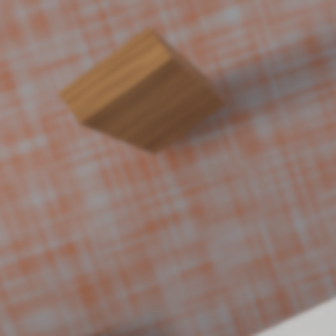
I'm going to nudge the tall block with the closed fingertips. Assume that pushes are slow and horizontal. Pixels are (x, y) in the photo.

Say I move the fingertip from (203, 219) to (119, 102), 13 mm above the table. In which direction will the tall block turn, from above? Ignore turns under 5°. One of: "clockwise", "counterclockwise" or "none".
clockwise
